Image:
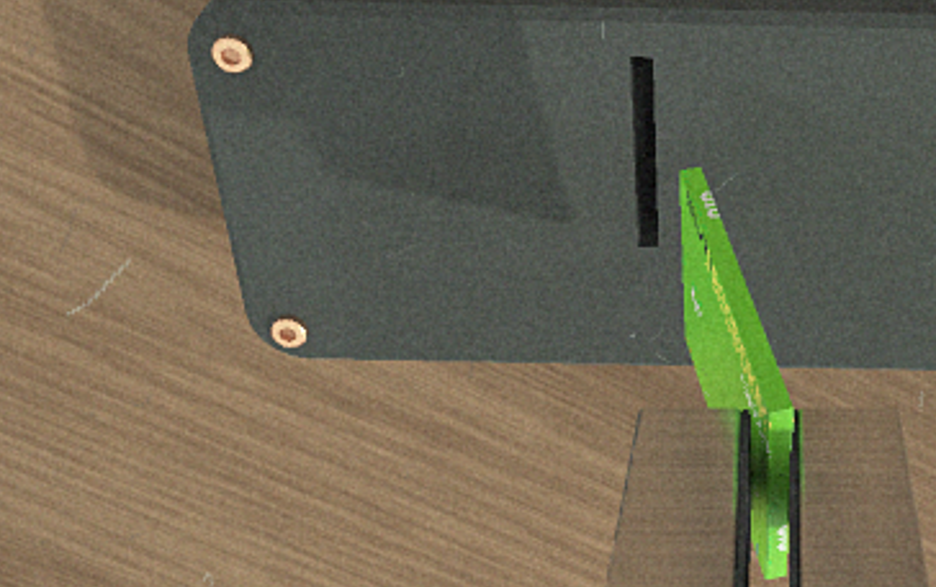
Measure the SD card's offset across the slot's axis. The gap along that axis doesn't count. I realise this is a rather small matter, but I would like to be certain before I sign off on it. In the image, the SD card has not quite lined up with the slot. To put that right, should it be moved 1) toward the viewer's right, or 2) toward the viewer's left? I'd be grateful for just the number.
2
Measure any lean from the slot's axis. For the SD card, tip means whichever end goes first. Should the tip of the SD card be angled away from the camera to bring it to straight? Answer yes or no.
yes
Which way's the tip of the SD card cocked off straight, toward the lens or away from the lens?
Toward
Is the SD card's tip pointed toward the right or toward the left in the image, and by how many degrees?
Toward the left, 18°
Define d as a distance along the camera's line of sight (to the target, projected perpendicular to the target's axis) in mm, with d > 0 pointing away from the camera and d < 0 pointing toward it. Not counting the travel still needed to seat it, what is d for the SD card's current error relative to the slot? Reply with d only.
1.5
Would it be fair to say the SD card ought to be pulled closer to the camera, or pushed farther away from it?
pulled
